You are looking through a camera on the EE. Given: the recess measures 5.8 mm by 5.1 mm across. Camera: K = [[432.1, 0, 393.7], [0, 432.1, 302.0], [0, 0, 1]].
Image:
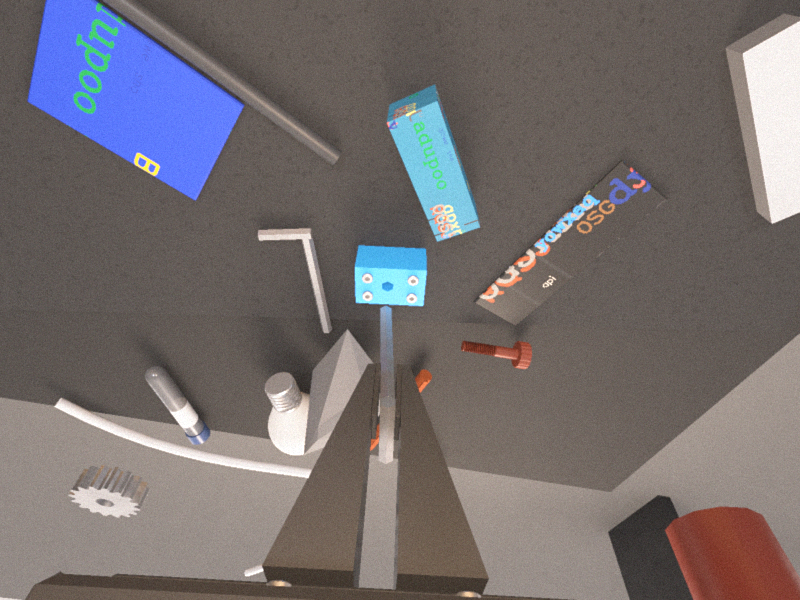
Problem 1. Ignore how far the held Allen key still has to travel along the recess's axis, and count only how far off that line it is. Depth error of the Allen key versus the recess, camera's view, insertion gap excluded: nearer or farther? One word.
farther
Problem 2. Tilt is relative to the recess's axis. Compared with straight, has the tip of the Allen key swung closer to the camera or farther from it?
farther
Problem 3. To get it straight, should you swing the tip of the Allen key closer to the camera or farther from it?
closer
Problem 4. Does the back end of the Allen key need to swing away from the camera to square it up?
Yes
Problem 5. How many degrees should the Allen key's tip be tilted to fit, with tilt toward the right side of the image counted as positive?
3°
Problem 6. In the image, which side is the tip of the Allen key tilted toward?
Left
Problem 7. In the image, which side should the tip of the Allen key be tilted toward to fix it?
Right
